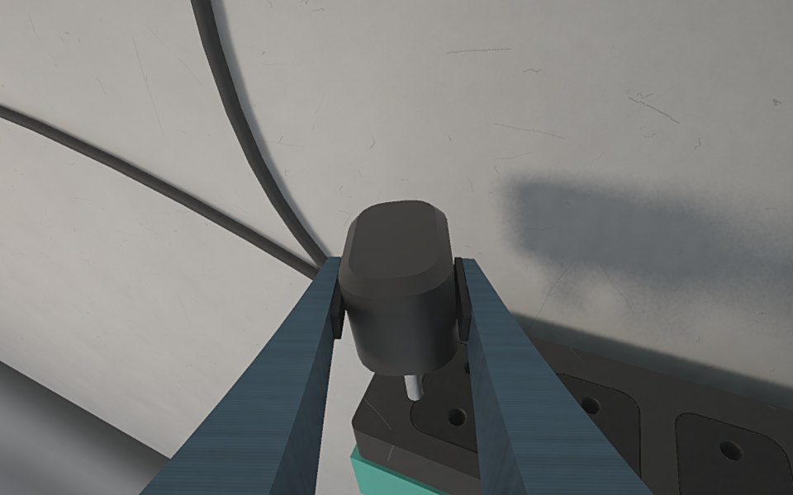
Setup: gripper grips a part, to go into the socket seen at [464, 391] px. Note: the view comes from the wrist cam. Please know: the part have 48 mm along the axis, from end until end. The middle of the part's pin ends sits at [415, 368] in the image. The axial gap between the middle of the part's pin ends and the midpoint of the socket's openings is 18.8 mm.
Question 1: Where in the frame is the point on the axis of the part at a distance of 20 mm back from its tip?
[407, 319]
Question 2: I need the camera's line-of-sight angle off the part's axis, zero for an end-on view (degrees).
41 deg
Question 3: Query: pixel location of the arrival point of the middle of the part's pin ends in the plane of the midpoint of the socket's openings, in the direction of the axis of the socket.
[415, 399]
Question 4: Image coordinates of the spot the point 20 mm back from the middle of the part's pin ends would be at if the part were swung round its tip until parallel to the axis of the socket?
[414, 327]
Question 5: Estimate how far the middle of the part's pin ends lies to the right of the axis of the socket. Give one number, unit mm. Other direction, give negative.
-15.9
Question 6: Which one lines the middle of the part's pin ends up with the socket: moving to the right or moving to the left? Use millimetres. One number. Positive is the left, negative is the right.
-15.9
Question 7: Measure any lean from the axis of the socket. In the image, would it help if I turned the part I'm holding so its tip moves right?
No
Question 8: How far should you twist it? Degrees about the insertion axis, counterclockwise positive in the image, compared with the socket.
-21
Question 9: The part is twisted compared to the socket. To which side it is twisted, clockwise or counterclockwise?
Counterclockwise
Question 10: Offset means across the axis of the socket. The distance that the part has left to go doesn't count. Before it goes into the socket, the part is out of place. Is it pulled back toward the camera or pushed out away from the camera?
Pulled back
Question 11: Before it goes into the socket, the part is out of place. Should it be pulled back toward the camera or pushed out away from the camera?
Pushed out
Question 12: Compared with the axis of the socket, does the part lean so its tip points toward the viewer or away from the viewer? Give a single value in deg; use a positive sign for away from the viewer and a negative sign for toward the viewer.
-8
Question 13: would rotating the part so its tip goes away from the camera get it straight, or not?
yes
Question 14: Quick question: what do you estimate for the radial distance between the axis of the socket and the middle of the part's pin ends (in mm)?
16.5 mm
